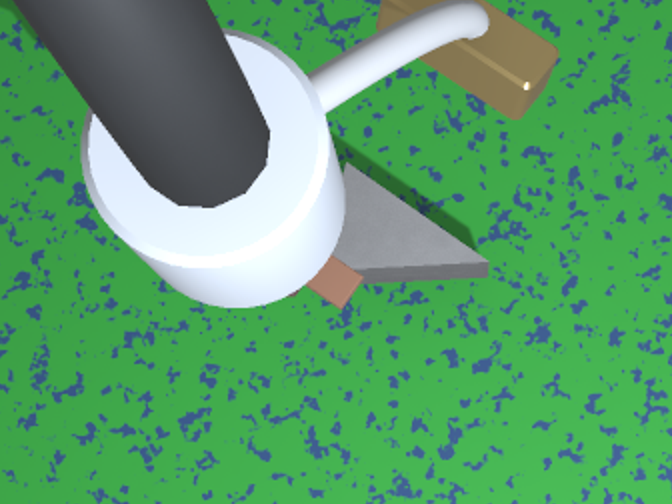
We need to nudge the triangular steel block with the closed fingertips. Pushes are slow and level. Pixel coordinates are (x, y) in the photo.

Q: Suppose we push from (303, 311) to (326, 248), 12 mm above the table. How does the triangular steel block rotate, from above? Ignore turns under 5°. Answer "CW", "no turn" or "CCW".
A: CW

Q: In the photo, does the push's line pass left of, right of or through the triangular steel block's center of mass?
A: Left of it

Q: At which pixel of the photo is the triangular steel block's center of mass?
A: (384, 240)

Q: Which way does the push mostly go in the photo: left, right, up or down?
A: up
